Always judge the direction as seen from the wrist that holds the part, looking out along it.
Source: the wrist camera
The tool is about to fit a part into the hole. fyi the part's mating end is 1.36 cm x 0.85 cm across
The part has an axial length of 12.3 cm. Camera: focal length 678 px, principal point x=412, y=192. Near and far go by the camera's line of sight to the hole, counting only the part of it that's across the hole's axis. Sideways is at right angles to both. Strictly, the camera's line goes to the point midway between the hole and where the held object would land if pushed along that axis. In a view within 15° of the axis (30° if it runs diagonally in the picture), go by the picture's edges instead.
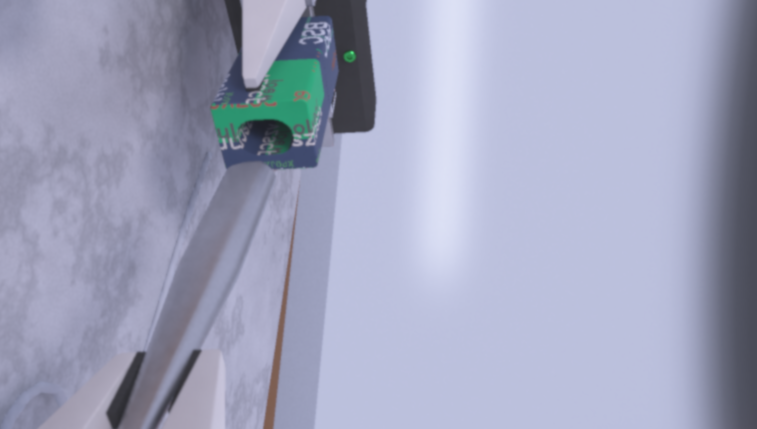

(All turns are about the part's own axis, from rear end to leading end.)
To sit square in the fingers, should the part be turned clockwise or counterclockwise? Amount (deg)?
Clockwise, 3 degrees

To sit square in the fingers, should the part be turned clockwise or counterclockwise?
Clockwise
